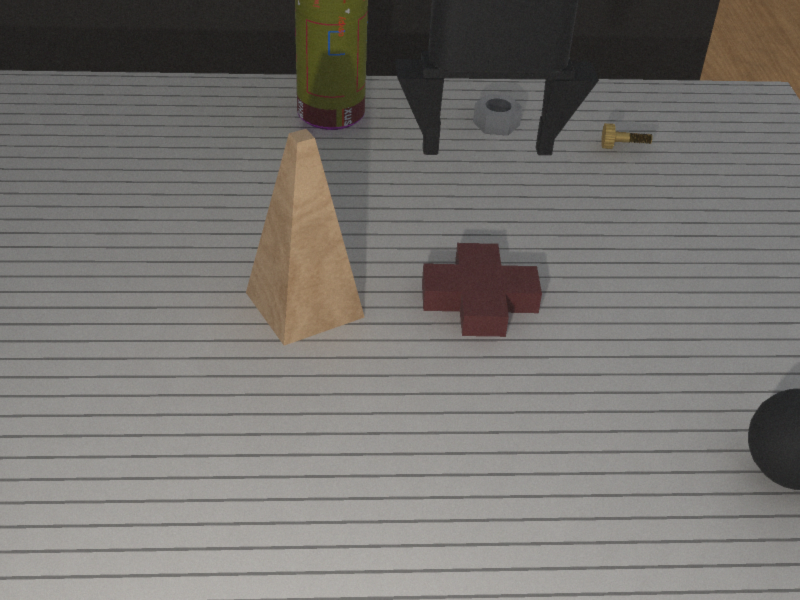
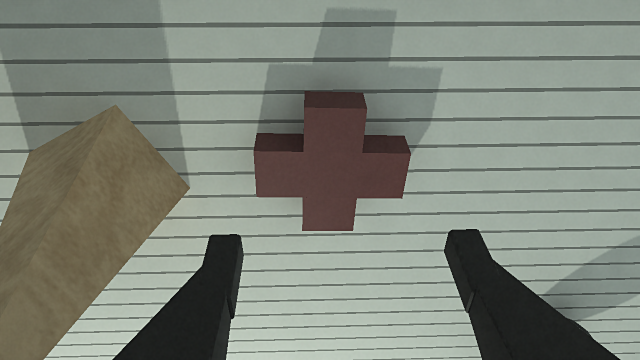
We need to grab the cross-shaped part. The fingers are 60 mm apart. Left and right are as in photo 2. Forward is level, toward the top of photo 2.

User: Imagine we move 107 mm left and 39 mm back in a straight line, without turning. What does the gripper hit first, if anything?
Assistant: The pyramid
